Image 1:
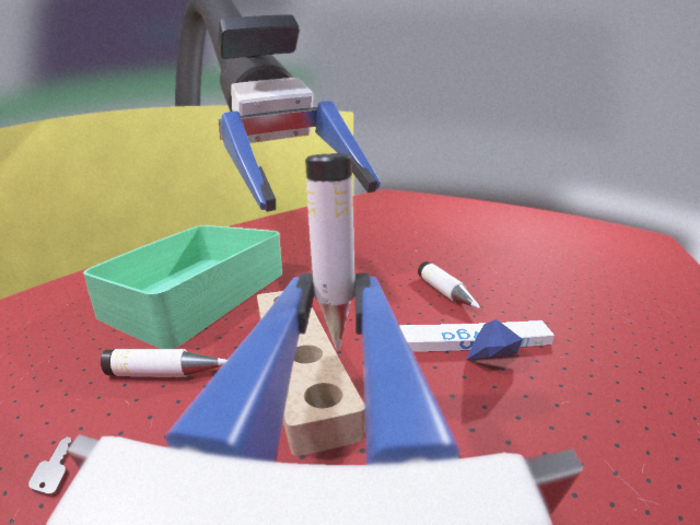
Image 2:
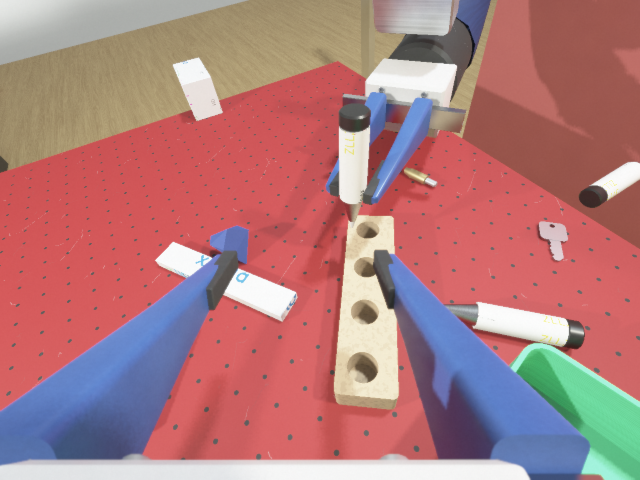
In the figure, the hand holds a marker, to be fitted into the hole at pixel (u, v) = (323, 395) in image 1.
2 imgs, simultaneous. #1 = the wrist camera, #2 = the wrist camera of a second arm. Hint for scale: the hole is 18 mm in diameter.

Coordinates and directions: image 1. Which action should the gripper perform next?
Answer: Swing the marker's top 3° further from the camera, pivoting on its leading end. Shift the marker 7.8 mm to the left and 14.2 mm nearer to the camera. Then slide it straight in.
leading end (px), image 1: (337, 349)
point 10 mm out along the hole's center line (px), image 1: (322, 378)
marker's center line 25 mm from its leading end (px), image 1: (335, 303)
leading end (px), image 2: (352, 227)
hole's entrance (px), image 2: (367, 229)
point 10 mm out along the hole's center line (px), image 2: (367, 221)
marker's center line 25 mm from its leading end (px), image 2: (352, 200)
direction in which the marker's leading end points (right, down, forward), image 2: [0.05, 0.68, 0.73]
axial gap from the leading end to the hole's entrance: 15.9 mm
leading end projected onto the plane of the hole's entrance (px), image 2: (352, 241)
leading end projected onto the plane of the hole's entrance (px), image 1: (338, 375)

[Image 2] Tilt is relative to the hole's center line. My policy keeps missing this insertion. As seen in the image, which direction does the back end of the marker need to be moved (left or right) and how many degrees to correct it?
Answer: Left, 2 degrees

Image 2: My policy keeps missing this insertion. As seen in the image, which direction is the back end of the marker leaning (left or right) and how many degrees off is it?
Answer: Right, 2 degrees

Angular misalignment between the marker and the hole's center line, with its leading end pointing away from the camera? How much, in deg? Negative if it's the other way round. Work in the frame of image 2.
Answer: -3

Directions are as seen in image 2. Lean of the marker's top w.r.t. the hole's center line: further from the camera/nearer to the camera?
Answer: further
